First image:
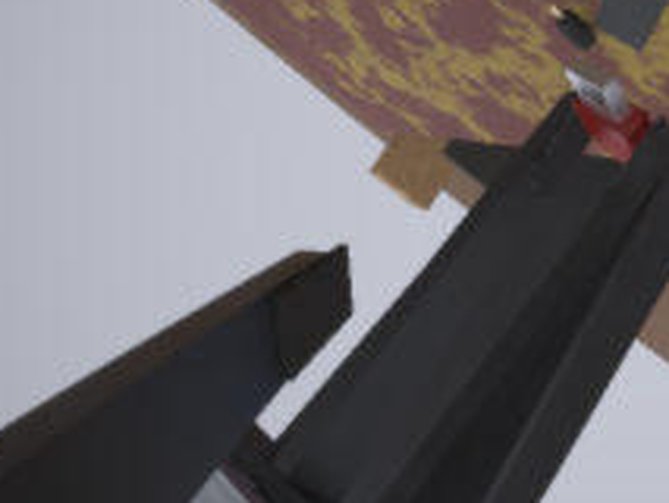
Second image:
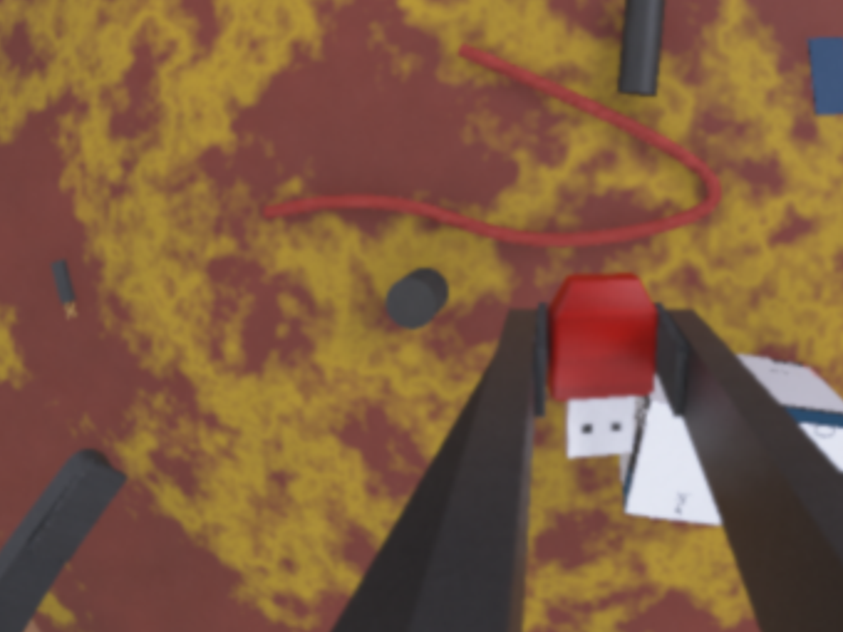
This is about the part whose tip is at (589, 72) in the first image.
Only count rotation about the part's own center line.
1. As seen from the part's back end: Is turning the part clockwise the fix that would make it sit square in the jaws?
Yes
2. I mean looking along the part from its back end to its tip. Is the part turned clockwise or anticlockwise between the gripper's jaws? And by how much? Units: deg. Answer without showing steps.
Anticlockwise, 8°
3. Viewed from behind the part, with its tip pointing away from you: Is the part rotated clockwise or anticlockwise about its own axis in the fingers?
Anticlockwise
